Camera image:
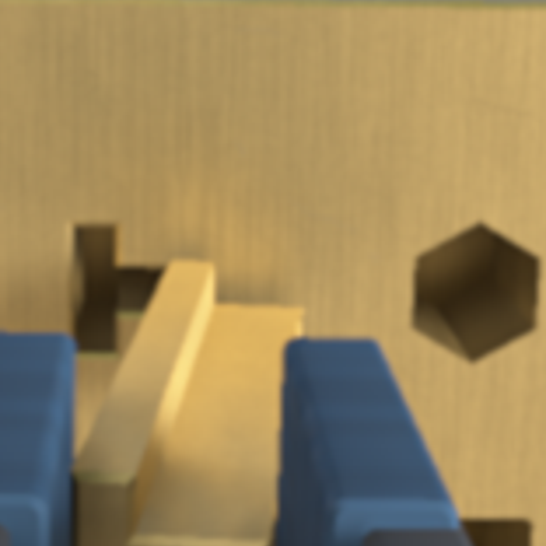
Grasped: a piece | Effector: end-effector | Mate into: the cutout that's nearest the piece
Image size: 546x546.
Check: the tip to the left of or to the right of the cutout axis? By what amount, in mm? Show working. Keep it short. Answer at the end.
Tip at x=235, y=326, cutout at x=138, y=291
Gap along the axis ≈ 5.6 mm
Pushed straight in, it lands at x=233, y=314
Its miss has a component of 95.6 px right
Scale that way ≈ 9.06 px/mm
Offset = 95.6 / 9.06 = 10.6 mm
So: right, 10.6 mm
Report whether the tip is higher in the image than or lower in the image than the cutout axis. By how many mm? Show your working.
Tip at x=235, y=326, cutout at x=138, y=291
Gap along the axis ≈ 5.6 mm
Pushed straight in, it lands at x=233, y=314
Its miss has a component of 23.4 px toward the bottom of the picture
Scale that way ≈ 8.85 px/mm
Offset = 23.4 / 8.85 = 2.6 mm
So: lower, 2.6 mm
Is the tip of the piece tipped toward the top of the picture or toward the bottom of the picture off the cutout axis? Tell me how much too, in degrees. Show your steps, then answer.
Tip at x=235, y=326
50 mm back along its center line: x=196, y=471
If it were straight, that would be at x=261, y=472
The difference has a component of 0.0 px toward the top of the picture
At about 11.57 px/mm, that's 0.0 / 11.57 = 0.0 mm
Its rear end leans asin(0.0 / 50) = 0° that way
So: 0°
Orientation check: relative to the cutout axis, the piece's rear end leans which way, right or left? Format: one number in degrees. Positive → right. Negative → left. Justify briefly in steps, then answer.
Tip at x=235, y=326
50 mm back along its center line: x=196, y=471
If it were straight, that would be at x=261, y=472
The difference has a component of 65.4 px left
At about 12.18 px/mm, that's 65.4 / 12.18 = 5.4 mm
Its rear end leans asin(5.4 / 50) = 6° that way, so its tip points right
So: -6
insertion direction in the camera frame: [-0.03, -0.31, 0.95]
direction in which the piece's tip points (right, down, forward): [0.08, -0.30, 0.95]
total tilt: 6°
